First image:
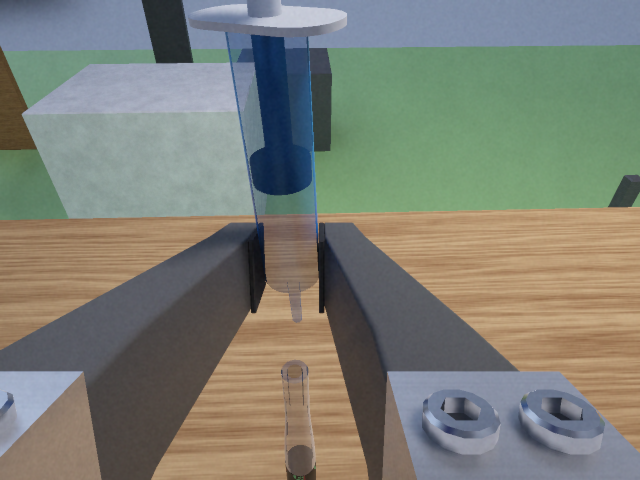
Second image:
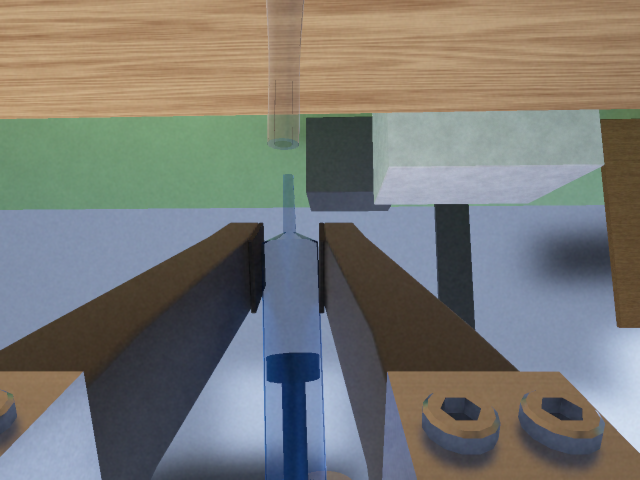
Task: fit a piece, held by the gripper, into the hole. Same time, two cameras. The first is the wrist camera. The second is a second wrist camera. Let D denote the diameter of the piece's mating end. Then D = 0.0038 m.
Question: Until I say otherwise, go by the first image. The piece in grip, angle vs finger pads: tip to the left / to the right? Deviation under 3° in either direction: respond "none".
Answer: none
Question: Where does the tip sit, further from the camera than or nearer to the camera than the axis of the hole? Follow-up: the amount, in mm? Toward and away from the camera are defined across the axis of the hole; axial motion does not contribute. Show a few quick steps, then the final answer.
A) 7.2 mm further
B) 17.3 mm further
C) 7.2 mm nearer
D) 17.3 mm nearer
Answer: The first image: tip at (297, 319), hole at (294, 371)
The second image: tip at (288, 175), hole at (283, 144)
Let g be the gap along the axis, d the offset away from the first image's camera, and s the offset to the right in the first image
s ≈ 1.7 mm
In the first image it looks 16.0 mm out along the axis: 0.56 g + 0.83 d - 0.01 s = 16.0
In the second image it looks 8.9 mm out along the axis: 0.93 g + 0.35 d + 0.07 s = 8.9
Solving: g = 2.9 mm, d = 17.3 mm
So: B
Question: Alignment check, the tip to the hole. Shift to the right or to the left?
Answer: Left
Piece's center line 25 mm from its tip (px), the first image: (291, 260)
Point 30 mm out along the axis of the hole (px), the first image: (290, 300)
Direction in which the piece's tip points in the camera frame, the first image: [0.04, 0.78, 0.62]
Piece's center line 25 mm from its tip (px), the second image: (290, 260)
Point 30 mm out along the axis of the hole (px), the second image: (281, 262)
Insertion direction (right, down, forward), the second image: [0.00, -0.99, 0.14]
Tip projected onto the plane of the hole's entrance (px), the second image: (288, 166)
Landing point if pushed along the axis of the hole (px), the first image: (297, 324)
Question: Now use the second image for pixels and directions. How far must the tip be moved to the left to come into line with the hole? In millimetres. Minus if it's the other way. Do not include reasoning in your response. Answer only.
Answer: 1.4
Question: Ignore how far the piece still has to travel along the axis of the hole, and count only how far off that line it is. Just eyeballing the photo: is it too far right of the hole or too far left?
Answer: It's too far right.
